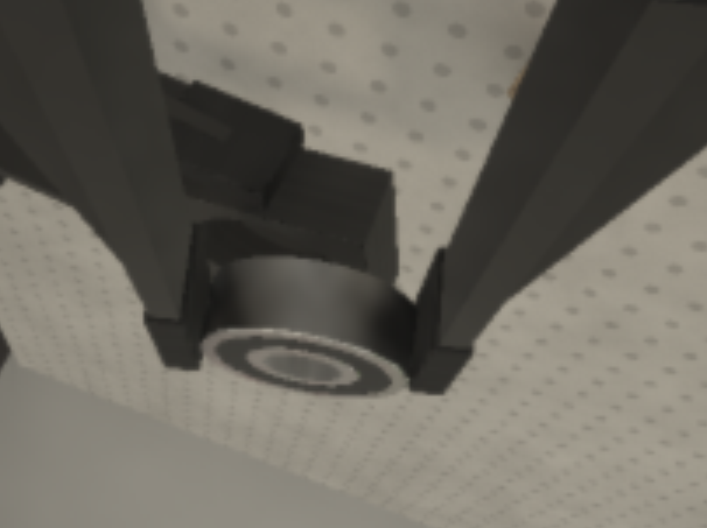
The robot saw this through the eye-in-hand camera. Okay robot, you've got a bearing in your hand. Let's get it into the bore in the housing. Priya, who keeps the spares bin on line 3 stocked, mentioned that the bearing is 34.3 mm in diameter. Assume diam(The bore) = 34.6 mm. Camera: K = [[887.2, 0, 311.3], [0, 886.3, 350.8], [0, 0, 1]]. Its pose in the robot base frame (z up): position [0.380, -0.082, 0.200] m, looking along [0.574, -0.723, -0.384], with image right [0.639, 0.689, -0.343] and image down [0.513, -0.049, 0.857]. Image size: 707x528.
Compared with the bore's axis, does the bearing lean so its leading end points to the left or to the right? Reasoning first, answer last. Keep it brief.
Leading end at (315, 301)
10 mm back along its center line: (304, 357)
If it were straight, that would be at (293, 354)
The difference has a component of 11.0 px to the right
At about 6.15 px/mm, that's 11.0 / 6.15 = 1.8 mm
Its tail end leans asin(1.8 / 10) = 10° that way, so its leading end points to the left
Final answer: left
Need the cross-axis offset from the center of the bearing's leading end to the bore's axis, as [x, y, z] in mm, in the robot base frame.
[10.3, -31.5, -3.2]
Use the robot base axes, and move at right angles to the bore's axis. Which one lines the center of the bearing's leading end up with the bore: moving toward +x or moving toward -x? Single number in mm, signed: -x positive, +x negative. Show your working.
Move to the right ≈ -9.9 mm, along [0.81, 0.58, -0.01]
Move further from the camera ≈ 31.7 mm, along [0.58, -0.81, -0.10]
x: -9.9 × 0.81 + 31.7 × 0.58 = 10.4 mm
Final answer: -10.4
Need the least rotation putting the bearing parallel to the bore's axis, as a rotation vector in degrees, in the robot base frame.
[7, -8, -1]
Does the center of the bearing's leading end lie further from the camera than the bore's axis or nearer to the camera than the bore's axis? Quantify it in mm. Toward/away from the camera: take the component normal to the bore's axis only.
31.7 mm nearer
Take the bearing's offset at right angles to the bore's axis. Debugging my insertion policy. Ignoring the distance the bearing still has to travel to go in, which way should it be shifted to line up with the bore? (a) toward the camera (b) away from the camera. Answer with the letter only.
b
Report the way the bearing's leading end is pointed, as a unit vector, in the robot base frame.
[-0.20, -0.04, -0.98]
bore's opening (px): (271, 265)
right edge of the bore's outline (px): (349, 297)
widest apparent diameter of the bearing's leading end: 207 px
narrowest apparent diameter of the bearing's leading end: 72 px
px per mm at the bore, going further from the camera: 1.8
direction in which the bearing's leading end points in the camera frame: [0.18, -0.94, 0.29]
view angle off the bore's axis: 69°
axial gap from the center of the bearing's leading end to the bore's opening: 15.0 mm
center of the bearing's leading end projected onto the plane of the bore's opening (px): (346, 224)
